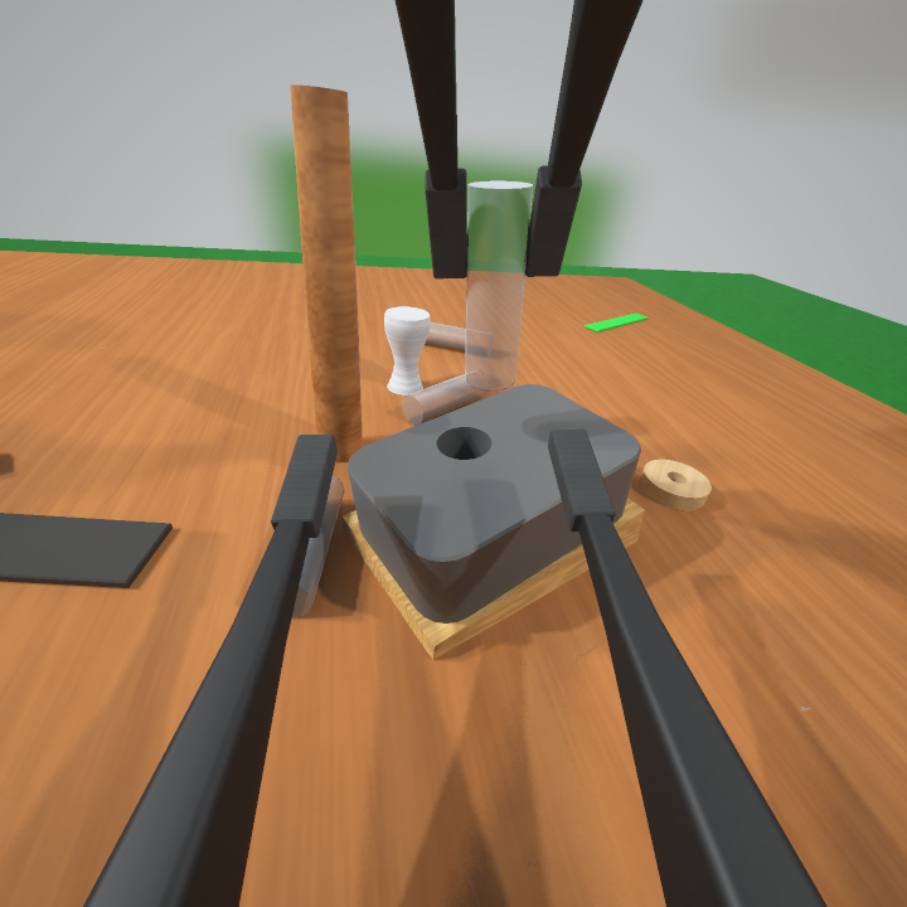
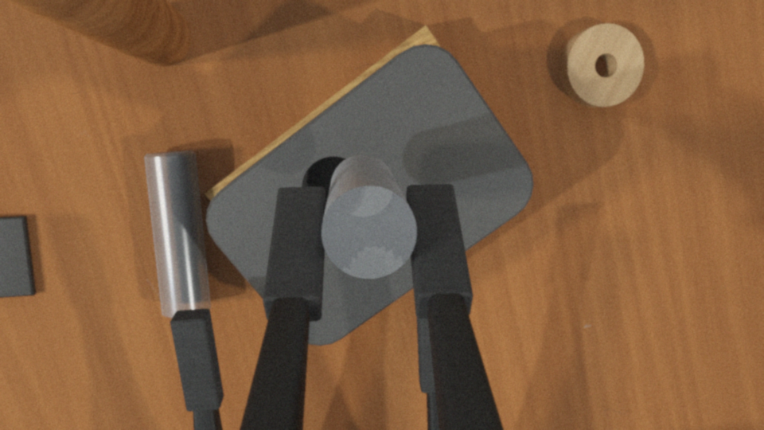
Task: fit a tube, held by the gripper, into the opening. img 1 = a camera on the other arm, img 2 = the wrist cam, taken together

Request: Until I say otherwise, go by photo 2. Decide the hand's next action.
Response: Move the tube 9.3 mm to the left and 5.1 mm toward the bottom of the picture. Then push it straight in.
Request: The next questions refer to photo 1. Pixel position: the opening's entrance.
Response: x=464, y=442
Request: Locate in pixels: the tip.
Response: x=490, y=380
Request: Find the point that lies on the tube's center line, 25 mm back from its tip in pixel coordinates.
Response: x=493, y=310
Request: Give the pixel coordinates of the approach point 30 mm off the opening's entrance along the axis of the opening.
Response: x=463, y=370
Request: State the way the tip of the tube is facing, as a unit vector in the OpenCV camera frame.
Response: [0.00, 0.81, 0.59]
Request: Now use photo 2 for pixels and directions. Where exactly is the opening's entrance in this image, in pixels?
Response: x=333, y=188
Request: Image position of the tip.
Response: x=362, y=185
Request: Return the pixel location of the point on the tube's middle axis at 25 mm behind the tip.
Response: x=364, y=200
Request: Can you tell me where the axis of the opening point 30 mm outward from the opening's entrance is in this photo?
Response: x=329, y=208
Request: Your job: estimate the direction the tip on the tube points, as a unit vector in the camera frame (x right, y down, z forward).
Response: [-0.05, -0.19, 0.98]
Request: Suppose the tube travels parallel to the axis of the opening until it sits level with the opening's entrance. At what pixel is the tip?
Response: x=362, y=172
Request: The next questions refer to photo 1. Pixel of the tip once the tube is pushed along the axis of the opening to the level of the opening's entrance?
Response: x=488, y=434
